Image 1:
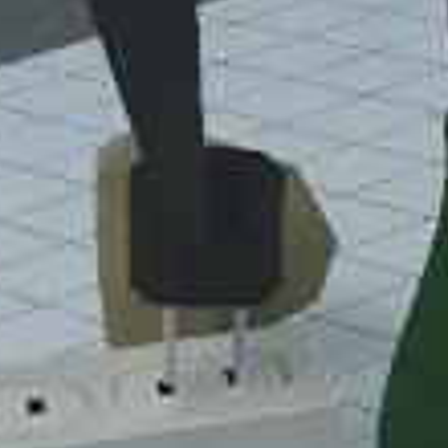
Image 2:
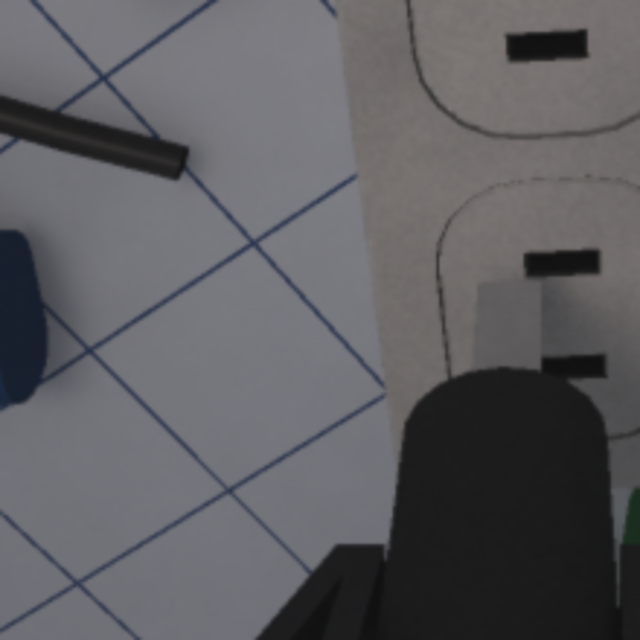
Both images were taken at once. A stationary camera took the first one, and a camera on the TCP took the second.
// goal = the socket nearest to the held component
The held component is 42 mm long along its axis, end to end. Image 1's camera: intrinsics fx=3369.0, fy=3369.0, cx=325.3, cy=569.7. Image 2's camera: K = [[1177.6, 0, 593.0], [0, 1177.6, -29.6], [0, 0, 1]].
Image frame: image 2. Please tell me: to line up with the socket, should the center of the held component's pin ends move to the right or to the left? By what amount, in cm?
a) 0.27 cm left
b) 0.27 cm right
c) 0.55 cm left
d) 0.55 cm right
d

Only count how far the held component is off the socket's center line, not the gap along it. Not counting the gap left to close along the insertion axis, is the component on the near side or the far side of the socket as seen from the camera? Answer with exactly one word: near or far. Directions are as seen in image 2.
far

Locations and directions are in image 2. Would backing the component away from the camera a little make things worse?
Yes
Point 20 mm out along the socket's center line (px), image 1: [187, 279]
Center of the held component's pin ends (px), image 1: [203, 380]

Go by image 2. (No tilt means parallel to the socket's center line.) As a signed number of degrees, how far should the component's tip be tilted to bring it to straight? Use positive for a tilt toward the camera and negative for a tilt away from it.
-7°
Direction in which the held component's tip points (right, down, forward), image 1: [-0.03, 0.93, 0.37]
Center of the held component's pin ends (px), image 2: [511, 334]
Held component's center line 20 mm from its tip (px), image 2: [506, 498]
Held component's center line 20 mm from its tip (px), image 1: [205, 275]
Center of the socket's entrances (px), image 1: [200, 382]
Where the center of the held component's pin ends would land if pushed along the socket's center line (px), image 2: [512, 320]

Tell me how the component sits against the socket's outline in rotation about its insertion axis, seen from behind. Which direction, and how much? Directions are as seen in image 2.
Clockwise, 3 degrees
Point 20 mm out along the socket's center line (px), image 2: [564, 452]
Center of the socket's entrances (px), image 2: [566, 316]
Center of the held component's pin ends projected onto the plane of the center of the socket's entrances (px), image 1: [205, 392]

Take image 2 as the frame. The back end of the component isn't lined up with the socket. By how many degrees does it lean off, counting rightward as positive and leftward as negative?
+2°

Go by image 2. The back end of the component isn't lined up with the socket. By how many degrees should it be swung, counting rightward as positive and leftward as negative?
-2°

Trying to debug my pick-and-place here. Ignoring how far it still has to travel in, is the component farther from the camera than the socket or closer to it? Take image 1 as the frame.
Closer

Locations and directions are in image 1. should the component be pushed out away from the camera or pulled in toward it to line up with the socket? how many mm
pushed out away from the camera, 5.6 mm
